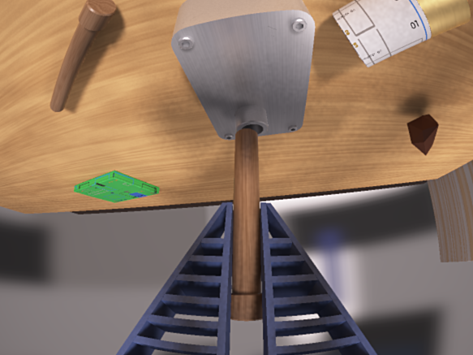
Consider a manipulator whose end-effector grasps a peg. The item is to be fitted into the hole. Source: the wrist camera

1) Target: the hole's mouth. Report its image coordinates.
[252, 130]
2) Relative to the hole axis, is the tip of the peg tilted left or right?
right
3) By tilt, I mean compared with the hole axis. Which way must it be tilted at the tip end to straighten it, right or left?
left
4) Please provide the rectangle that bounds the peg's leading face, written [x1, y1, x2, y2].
[237, 128, 255, 138]
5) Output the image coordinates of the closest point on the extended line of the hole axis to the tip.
[252, 137]
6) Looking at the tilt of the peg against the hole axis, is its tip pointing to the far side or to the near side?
far side
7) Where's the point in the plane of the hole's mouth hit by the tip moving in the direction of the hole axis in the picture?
[245, 126]
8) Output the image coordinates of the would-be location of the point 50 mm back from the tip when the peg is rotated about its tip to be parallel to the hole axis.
[257, 251]
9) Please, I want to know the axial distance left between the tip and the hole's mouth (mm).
3.8 mm
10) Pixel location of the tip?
[246, 133]
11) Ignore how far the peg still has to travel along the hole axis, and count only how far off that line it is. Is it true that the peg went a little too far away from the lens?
No
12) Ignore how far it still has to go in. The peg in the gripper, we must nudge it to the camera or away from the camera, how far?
Away from the camera, 4.0 mm.
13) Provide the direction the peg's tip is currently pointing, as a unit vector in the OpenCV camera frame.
[0.00, -0.91, 0.42]
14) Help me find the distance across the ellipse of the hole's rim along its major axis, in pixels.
23 px
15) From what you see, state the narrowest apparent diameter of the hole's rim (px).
11 px
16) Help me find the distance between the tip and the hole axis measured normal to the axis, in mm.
4.8 mm
